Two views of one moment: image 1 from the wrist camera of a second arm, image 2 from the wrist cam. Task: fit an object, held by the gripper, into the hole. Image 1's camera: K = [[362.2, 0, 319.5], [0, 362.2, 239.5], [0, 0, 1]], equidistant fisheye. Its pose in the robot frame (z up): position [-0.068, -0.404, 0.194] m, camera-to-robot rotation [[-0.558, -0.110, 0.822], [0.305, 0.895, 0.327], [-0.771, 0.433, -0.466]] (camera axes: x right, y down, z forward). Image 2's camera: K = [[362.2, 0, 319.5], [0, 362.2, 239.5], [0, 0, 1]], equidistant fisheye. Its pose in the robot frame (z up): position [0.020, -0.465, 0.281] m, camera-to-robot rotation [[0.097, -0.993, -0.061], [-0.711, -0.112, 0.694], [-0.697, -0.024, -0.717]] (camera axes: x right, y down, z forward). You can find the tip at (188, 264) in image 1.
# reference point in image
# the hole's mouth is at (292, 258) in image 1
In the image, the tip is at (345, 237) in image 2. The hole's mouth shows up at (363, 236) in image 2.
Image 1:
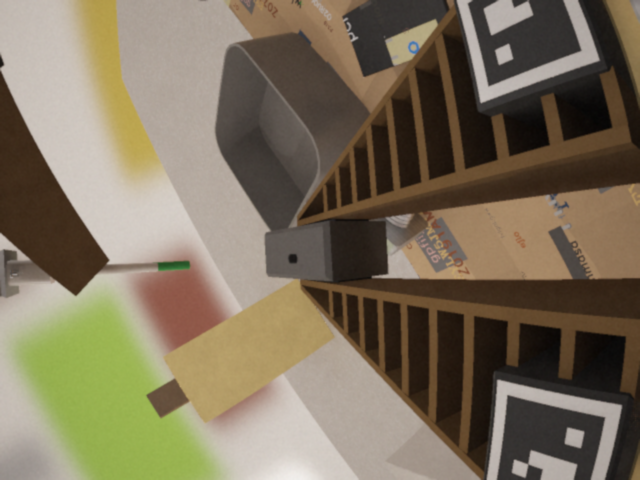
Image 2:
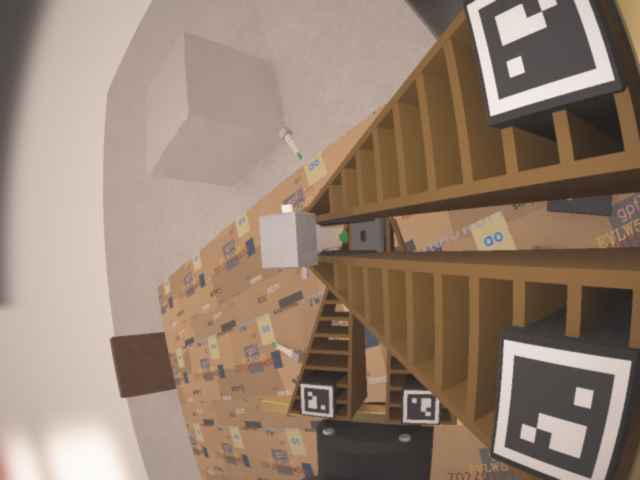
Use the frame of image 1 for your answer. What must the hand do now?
It's lined up and straight, so push it straight in.
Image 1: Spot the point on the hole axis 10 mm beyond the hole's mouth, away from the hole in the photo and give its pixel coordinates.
(258, 260)
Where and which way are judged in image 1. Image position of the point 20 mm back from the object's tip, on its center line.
(103, 269)
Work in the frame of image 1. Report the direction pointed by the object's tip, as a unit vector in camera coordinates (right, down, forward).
[0.83, -0.03, 0.56]
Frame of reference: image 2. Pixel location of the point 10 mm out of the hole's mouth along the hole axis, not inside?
(357, 236)
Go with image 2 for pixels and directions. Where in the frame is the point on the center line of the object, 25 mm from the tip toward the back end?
(321, 238)
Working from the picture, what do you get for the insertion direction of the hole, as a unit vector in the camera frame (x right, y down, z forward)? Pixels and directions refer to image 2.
[0.34, -0.02, 0.94]
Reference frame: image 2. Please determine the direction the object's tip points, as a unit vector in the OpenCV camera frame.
[0.34, -0.02, 0.94]
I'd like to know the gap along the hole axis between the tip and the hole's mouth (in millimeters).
28.1
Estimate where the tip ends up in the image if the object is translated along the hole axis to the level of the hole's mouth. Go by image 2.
(363, 236)
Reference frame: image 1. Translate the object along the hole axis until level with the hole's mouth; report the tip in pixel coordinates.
(292, 258)
